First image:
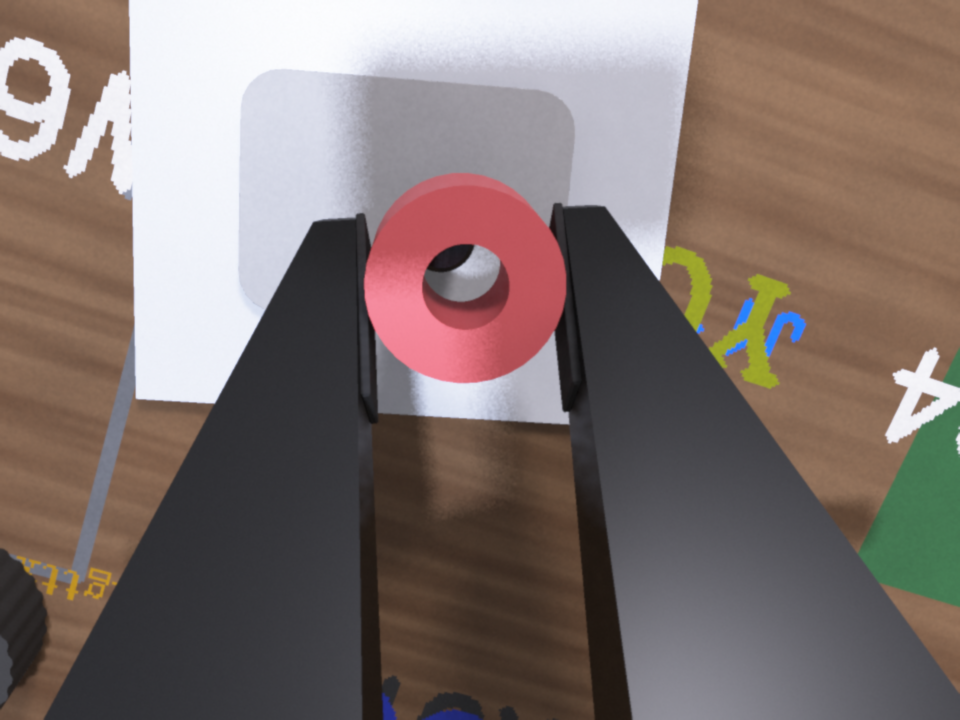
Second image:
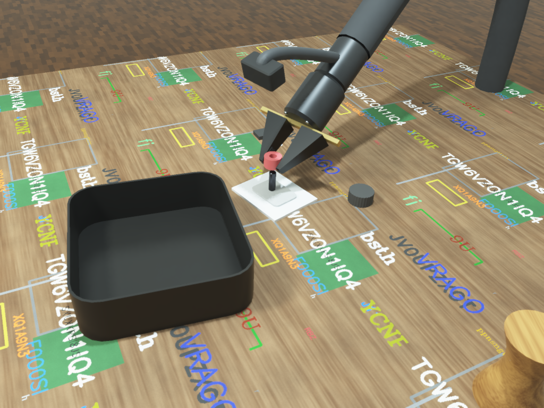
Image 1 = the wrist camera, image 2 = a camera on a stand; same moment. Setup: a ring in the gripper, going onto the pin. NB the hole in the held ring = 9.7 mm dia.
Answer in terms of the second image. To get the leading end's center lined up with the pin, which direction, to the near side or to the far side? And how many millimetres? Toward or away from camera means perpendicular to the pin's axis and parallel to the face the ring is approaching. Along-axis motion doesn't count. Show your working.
Leading end at (272,165), pin at (272,171)
Gap along the axis ≈ 7.3 mm
Pushed straight on, it lands at (272,170)
Its miss has a component of 1.3 px to the far side
Scale that way ≈ 0.44 px/mm
Offset = 1.3 / 0.44 = 3.0 mm
=> Near side, 3.0 mm
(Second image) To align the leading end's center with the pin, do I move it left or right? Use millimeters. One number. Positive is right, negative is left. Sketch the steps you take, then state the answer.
Leading end at (272,165), pin at (272,171)
Gap along the axis ≈ 7.3 mm
Pushed straight on, it lands at (272,170)
Its miss has a component of 0.4 px left
Scale that way ≈ 0.8 px/mm
Offset = 0.4 / 0.8 = 0.5 mm
=> 0.5
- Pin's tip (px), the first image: (441,239)
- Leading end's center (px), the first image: (461,263)
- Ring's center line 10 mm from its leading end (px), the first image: (464,279)
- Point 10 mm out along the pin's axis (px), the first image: (442,252)
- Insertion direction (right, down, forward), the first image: [-0.05, -0.28, 0.96]
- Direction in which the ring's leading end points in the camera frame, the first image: [-0.05, -0.28, 0.96]
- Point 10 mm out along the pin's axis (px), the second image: (273,165)
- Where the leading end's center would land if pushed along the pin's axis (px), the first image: (458,252)
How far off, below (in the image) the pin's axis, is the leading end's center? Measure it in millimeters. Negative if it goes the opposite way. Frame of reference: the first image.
1.8
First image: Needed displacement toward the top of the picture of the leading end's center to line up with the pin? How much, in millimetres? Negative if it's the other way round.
1.8
